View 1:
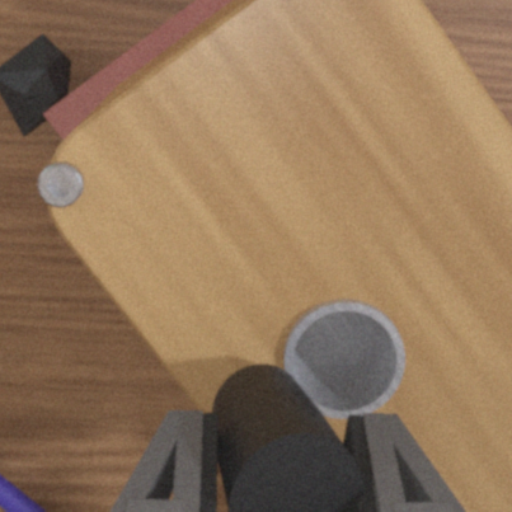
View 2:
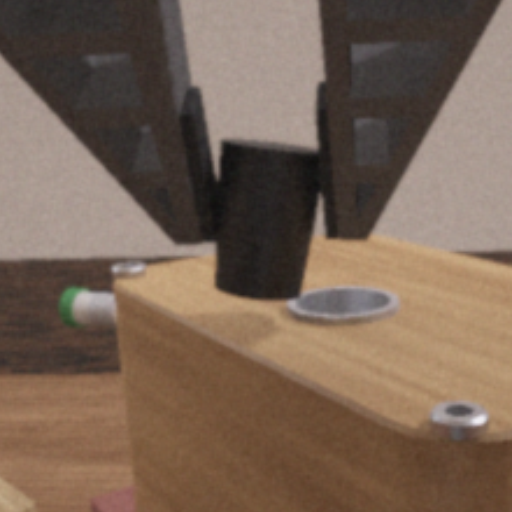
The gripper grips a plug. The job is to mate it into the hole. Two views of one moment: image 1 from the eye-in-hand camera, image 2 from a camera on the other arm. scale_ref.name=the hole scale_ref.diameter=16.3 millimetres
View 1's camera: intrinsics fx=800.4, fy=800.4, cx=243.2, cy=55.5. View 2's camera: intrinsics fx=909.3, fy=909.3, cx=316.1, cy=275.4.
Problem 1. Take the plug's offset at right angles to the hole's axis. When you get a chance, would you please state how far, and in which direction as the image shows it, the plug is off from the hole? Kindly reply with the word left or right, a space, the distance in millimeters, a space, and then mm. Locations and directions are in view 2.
left 14 mm
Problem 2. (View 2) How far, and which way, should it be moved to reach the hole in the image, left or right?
14 mm right
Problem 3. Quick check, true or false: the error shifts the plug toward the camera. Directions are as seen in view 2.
True
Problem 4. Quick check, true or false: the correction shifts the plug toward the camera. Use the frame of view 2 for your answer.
False
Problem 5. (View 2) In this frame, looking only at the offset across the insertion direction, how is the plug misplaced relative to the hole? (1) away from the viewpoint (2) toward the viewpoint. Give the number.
2
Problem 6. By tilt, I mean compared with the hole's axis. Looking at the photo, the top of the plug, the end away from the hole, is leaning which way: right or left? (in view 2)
right
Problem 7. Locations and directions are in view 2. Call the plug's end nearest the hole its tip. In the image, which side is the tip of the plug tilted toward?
Left
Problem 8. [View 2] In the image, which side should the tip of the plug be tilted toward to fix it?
Right
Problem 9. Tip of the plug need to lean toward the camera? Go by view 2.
No
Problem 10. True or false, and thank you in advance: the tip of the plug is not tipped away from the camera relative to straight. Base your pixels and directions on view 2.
True
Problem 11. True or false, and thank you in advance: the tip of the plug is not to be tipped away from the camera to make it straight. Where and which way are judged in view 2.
False
